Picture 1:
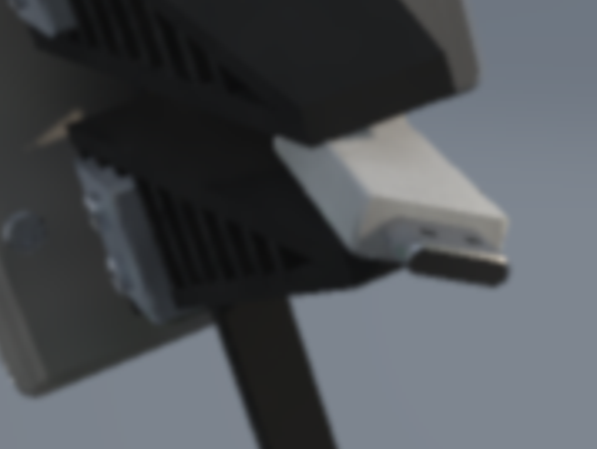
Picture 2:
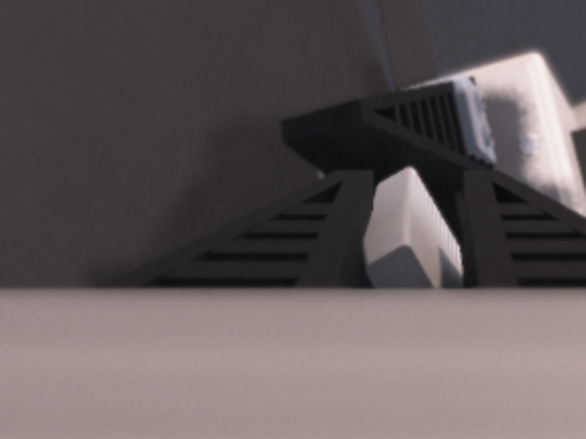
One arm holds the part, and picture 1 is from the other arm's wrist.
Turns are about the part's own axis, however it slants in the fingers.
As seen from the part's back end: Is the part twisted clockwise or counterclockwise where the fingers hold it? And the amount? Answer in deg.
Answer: 30° counterclockwise
